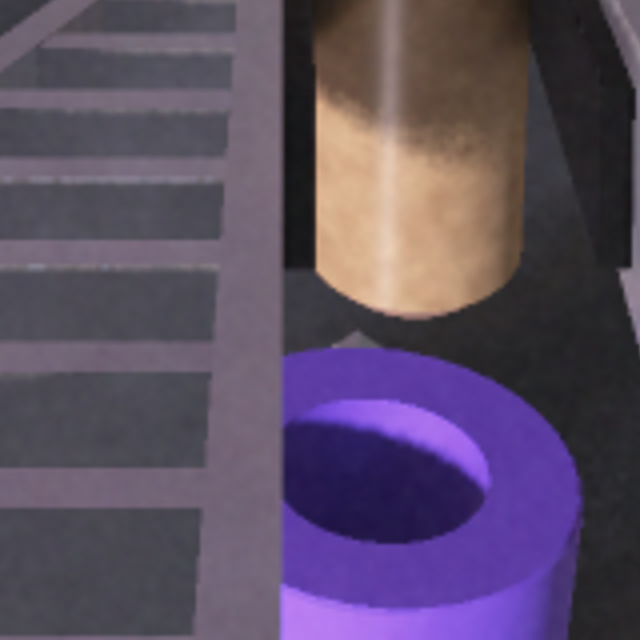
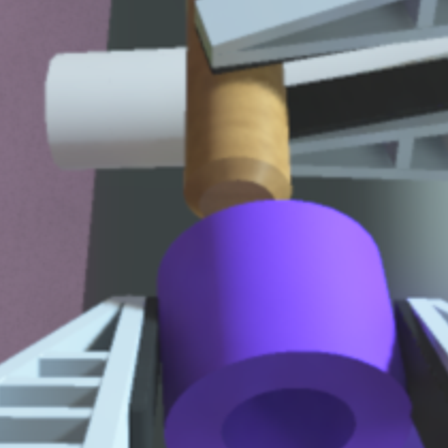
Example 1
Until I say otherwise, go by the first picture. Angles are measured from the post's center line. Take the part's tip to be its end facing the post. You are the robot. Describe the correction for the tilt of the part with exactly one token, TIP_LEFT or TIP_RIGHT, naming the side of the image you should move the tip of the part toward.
TIP_LEFT
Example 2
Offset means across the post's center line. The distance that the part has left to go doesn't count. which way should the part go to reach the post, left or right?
right
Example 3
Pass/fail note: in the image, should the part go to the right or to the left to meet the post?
To the right
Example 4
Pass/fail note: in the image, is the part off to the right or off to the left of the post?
Off to the left
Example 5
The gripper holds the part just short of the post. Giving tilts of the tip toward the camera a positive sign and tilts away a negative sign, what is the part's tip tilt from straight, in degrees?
-4°
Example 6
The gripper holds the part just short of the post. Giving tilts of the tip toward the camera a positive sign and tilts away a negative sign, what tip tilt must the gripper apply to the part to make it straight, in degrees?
+4°
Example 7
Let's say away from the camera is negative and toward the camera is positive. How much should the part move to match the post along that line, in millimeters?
-3.5 mm
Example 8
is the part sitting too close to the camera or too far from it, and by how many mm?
too close to the camera, 3.5 mm
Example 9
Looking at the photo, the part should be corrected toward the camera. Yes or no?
No
